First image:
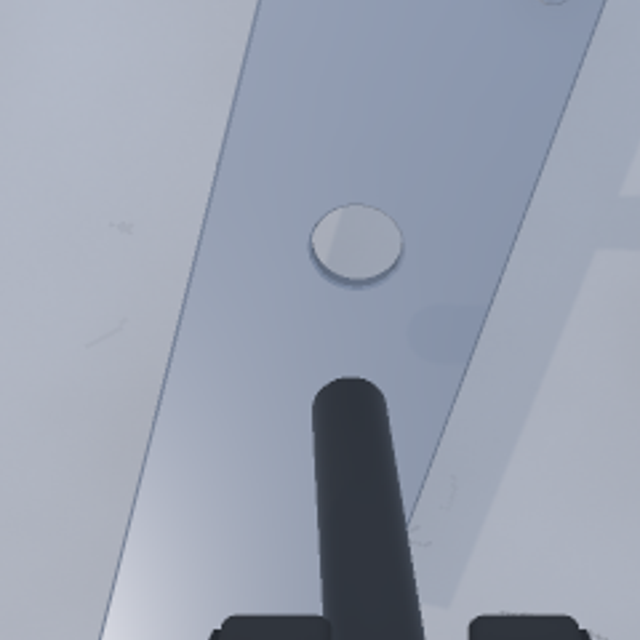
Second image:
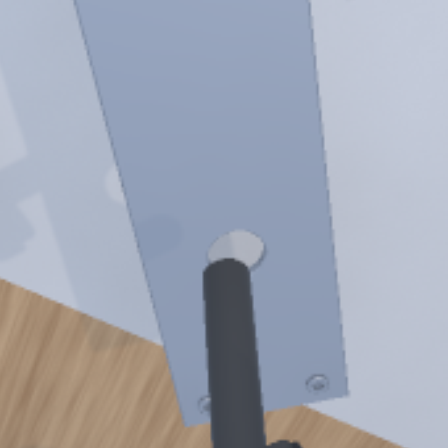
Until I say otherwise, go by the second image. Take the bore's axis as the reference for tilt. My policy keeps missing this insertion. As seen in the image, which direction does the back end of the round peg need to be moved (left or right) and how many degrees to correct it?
Right, 4 degrees

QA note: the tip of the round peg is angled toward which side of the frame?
Right

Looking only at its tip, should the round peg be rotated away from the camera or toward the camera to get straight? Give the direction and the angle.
Away from the camera, 5°

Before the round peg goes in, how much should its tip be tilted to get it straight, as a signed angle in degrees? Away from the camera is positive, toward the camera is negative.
+5°

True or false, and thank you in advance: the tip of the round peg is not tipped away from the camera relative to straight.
True

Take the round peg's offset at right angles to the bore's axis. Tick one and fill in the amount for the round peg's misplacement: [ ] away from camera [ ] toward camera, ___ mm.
Toward camera, 9 mm

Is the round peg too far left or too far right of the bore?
left

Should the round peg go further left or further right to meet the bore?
right
